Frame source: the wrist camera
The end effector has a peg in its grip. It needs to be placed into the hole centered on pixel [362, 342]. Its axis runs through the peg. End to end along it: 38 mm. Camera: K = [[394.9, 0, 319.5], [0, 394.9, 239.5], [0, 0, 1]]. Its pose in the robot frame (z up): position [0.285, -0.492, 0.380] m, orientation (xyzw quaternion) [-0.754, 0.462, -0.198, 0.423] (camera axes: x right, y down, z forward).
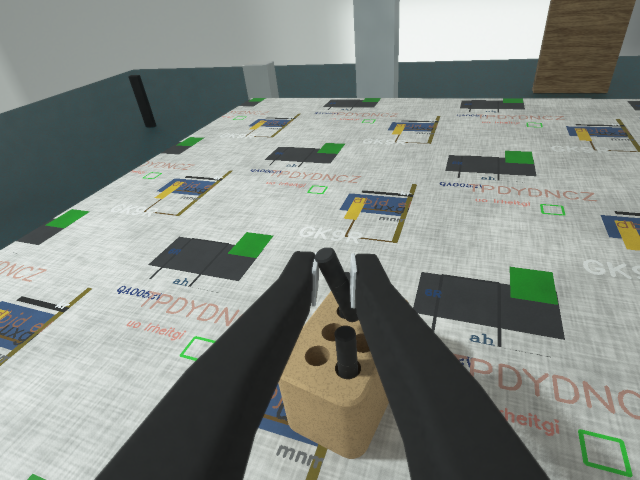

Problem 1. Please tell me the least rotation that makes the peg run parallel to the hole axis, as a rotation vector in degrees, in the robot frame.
[10, 13, 0]
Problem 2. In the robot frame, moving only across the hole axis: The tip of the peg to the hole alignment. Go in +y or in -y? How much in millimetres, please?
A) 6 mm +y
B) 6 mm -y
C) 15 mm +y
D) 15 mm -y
B
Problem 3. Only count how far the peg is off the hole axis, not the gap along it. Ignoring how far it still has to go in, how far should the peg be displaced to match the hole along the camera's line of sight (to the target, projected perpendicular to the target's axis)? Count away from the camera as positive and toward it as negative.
-6 mm
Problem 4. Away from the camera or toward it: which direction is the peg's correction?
Toward the camera.
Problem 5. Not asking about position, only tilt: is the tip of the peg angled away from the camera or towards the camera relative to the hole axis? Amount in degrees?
6.9° away
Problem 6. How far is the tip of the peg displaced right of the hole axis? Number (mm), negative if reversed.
-3
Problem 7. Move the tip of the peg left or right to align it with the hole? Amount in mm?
3 mm right
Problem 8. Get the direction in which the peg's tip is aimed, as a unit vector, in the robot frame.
[0.22, -0.17, -0.96]
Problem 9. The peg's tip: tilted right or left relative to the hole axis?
Right
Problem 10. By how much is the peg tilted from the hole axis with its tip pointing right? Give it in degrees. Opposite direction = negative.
14.6
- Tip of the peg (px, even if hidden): (354, 315)
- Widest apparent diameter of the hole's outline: 25 px
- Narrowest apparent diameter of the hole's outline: 19 px
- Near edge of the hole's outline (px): (363, 352)
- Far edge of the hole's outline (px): (362, 333)
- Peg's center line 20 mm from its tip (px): (339, 285)
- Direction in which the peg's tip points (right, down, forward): [0.34, 0.71, 0.61]
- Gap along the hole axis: 10 mm
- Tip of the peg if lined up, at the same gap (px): (362, 326)
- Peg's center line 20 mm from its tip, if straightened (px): (352, 279)
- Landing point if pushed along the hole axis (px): (355, 331)
